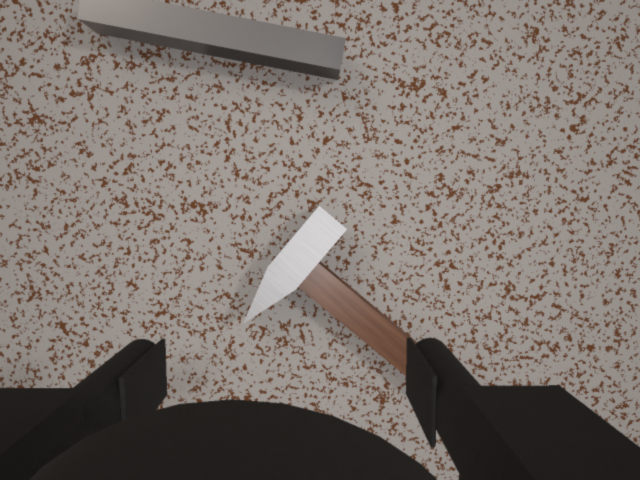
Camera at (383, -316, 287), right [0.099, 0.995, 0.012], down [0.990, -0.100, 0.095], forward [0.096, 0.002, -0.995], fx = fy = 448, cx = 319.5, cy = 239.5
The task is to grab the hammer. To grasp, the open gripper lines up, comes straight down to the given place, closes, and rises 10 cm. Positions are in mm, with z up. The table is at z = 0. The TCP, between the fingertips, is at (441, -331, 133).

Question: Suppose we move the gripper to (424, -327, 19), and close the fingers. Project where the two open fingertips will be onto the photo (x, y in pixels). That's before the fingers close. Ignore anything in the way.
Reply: (232, 266) and (372, 266)

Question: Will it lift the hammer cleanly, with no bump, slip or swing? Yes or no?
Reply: Yes

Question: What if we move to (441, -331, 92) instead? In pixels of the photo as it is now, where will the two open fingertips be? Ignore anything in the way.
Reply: (196, 332) and (387, 331)

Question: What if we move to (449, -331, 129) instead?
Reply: (173, 381) and (405, 380)

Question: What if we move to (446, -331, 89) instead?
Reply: (199, 339) and (387, 339)

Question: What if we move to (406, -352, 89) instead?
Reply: (141, 258) and (333, 258)
